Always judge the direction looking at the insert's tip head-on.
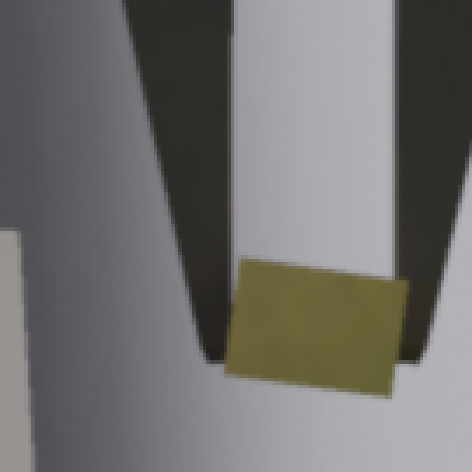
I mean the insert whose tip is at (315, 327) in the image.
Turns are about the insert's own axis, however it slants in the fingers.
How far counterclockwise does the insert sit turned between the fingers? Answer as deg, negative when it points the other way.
-8
